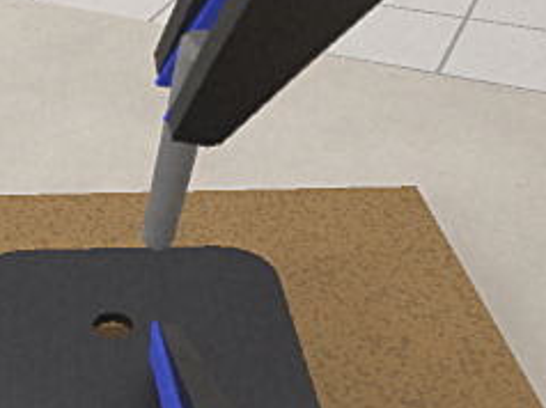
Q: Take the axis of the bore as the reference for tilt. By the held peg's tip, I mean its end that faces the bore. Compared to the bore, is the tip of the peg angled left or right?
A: Left.
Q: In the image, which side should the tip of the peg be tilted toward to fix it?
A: Right
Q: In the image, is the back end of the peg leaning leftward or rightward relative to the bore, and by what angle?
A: Rightward, 5°
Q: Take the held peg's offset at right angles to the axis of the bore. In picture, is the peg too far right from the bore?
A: Yes
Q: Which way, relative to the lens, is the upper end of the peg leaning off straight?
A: Toward the lens
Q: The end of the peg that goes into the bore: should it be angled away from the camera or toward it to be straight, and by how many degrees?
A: Toward the camera, 21°
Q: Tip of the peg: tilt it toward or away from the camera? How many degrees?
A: Toward, 21°
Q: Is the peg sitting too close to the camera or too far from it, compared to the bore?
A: Too far
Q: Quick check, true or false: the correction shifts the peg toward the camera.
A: True
